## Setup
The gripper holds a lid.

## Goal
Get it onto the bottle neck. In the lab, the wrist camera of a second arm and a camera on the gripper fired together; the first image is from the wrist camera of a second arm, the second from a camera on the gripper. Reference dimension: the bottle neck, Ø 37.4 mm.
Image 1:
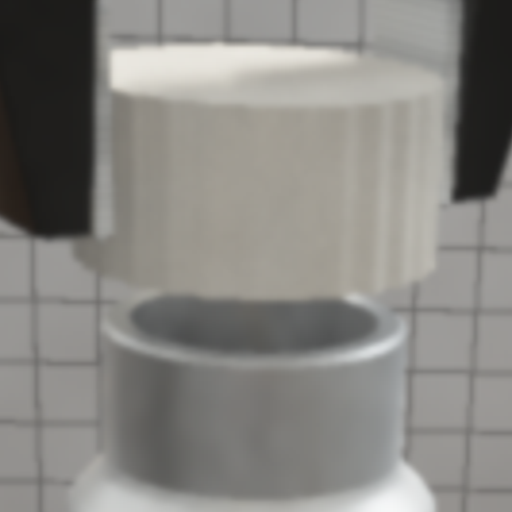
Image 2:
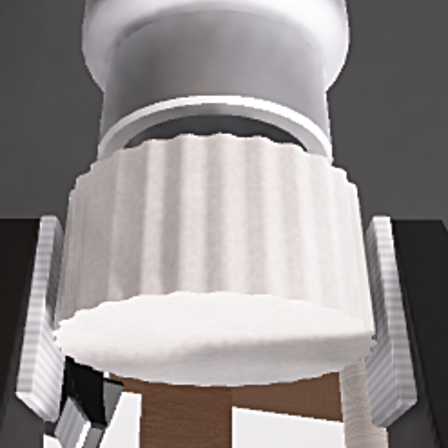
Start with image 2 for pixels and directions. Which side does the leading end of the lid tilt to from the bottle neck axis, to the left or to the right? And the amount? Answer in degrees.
0°
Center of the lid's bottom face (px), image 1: (254, 254)
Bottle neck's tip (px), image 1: (254, 318)
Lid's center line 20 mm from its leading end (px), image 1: (257, 83)
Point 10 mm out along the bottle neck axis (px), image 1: (255, 236)
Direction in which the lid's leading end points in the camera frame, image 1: [-0.04, 0.89, 0.45]
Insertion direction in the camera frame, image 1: [-0.04, 0.89, 0.45]
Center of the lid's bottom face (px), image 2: (212, 212)
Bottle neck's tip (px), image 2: (213, 169)
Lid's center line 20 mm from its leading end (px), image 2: (212, 340)
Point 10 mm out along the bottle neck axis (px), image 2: (213, 225)
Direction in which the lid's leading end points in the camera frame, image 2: [0.03, -0.85, 0.52]
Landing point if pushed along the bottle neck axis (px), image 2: (212, 169)
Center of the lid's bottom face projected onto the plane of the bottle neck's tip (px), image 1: (253, 318)
